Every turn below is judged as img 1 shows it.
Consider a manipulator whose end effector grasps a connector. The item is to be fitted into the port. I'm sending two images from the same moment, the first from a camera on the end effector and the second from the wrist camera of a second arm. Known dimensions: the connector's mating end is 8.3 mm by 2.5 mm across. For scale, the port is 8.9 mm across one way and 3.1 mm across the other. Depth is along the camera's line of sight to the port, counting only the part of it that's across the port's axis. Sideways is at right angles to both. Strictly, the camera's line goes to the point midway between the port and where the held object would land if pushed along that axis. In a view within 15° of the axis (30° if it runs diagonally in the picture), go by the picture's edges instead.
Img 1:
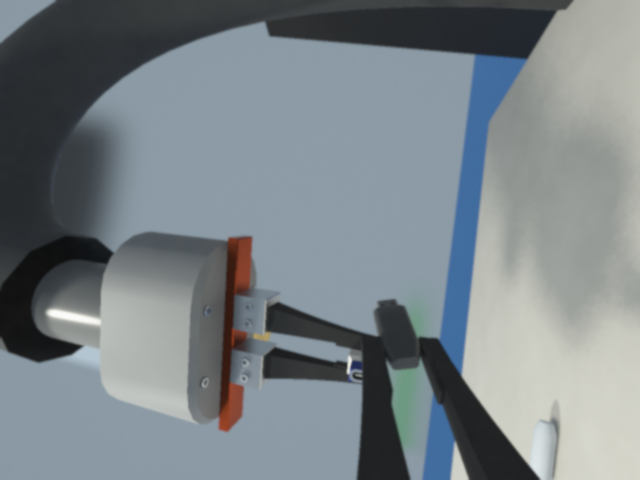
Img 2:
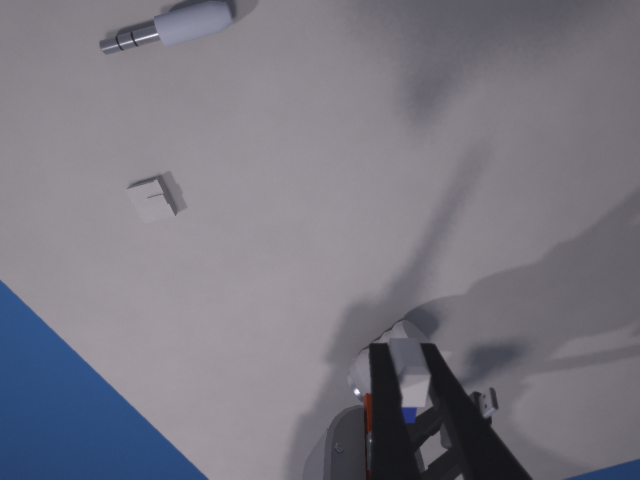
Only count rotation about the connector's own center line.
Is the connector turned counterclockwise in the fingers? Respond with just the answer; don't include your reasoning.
yes

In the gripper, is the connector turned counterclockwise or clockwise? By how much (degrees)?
9° counterclockwise
